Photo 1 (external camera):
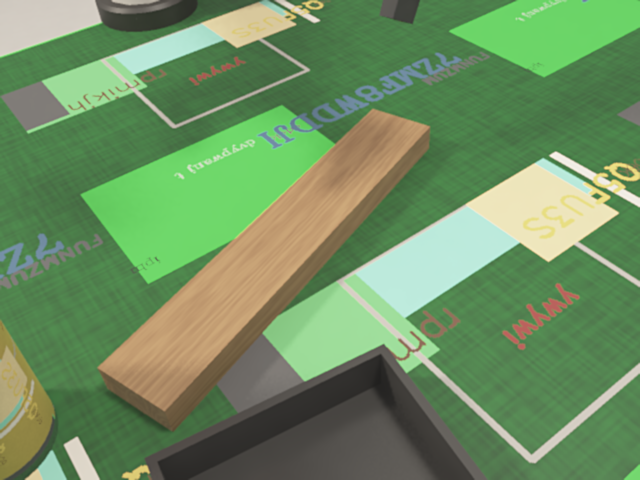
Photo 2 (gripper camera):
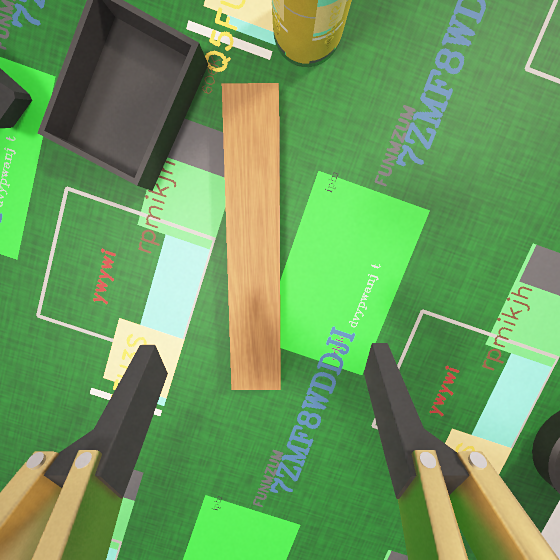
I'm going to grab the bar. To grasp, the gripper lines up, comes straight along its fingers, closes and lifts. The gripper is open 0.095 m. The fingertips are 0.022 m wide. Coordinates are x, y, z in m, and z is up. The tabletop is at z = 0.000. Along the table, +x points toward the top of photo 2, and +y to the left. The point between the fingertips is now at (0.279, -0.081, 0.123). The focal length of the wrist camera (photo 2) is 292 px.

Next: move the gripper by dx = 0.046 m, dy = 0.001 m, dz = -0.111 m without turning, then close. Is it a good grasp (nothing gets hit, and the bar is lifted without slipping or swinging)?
Yes
